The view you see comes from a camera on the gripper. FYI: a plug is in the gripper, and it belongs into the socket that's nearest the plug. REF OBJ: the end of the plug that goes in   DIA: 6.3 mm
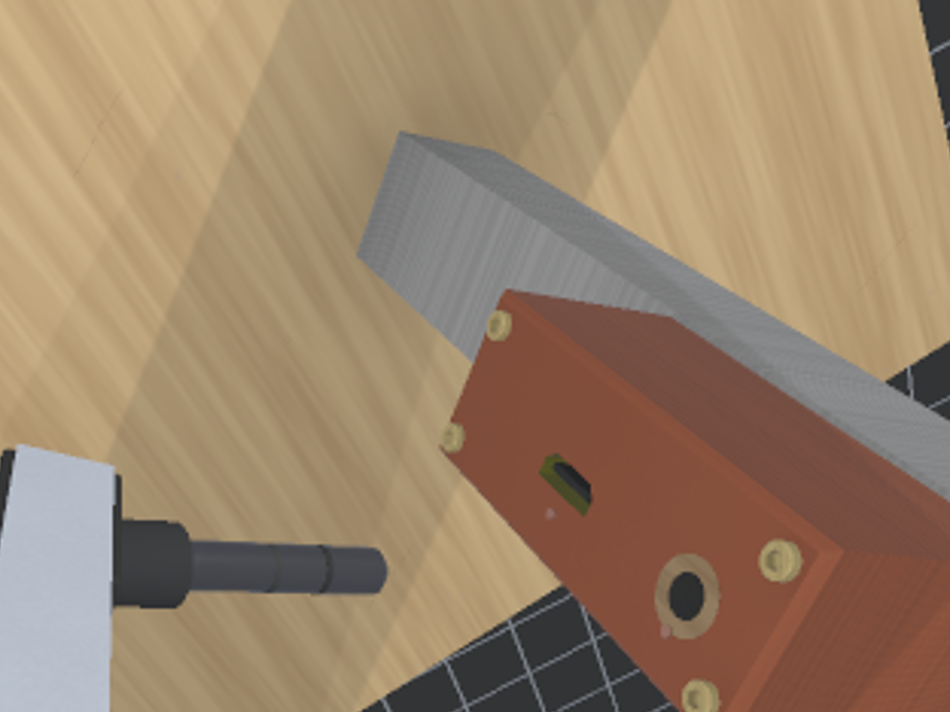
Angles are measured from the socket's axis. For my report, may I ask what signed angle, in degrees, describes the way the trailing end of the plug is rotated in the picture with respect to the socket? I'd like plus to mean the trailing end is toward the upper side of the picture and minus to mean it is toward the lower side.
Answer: -3°

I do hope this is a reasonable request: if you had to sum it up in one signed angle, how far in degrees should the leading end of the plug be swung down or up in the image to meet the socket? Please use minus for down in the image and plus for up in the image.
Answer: -3°

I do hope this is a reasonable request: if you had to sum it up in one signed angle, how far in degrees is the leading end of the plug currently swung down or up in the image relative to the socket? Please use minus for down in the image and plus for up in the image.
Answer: +3°

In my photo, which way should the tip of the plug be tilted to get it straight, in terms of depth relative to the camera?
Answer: Toward the camera
